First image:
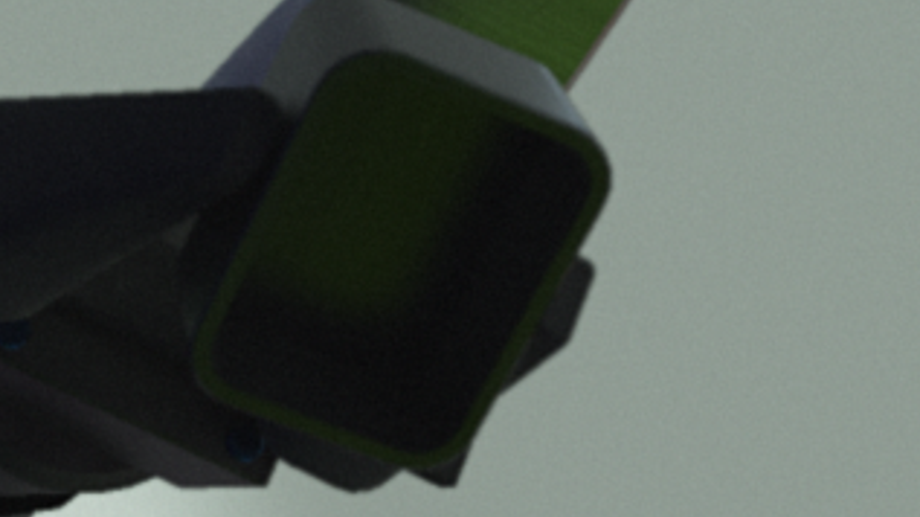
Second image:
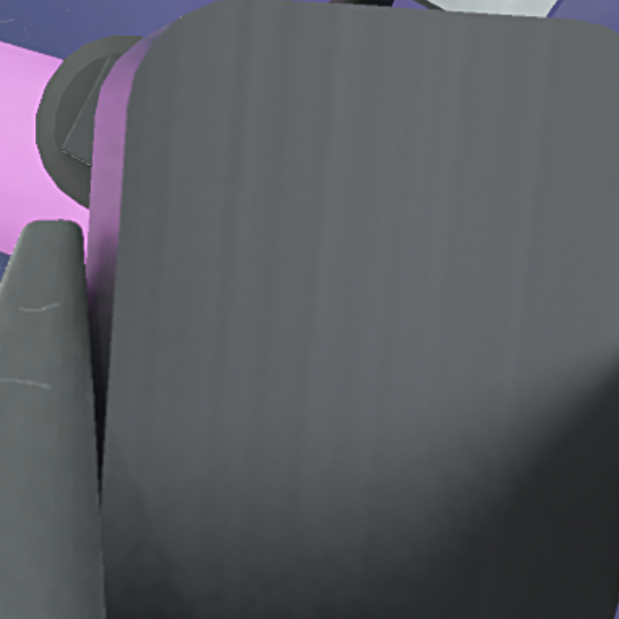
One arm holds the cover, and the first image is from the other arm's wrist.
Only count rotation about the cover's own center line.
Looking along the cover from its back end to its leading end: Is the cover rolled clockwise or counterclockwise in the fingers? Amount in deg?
Clockwise, 5 degrees
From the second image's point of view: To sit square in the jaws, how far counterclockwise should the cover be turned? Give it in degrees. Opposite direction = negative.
5
